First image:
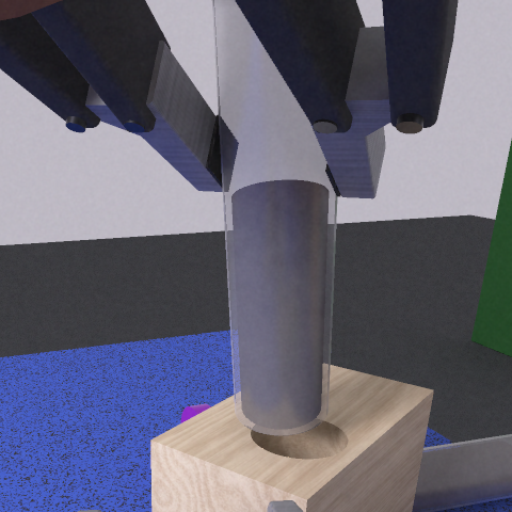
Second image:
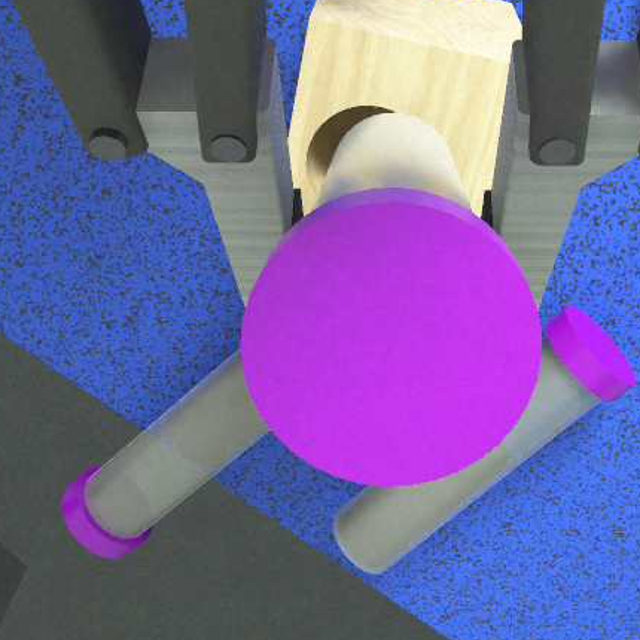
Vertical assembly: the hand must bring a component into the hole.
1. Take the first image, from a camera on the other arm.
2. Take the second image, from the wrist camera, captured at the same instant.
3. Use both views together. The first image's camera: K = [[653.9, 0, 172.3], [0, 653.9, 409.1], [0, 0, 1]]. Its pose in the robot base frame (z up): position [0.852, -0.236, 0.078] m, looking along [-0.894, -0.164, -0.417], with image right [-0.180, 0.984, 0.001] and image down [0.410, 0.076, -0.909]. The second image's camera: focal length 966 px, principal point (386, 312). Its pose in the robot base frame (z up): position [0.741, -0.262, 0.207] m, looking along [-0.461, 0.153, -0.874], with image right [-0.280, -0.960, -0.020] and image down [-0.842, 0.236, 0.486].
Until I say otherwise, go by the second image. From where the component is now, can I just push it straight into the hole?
No. Tilt the component's tail end 11° away from the camera, pivoting on its tip. Move the component 6.0 mm left and 1.4 mm away from the camera. Then push it straight in.
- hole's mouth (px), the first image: (298, 435)
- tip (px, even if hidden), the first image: (281, 410)
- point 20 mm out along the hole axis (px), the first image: (304, 377)
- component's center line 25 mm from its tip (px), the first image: (280, 340)
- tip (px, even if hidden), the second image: (392, 174)
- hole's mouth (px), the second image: (368, 166)
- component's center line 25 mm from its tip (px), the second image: (392, 194)
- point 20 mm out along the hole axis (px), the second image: (364, 197)
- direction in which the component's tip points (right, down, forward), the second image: [0.01, -0.30, 0.95]
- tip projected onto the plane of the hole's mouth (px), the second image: (393, 162)
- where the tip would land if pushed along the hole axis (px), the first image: (279, 433)
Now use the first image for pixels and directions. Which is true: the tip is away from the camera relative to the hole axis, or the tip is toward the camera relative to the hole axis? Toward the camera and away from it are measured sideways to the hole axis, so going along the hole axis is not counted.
away
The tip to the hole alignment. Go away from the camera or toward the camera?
toward
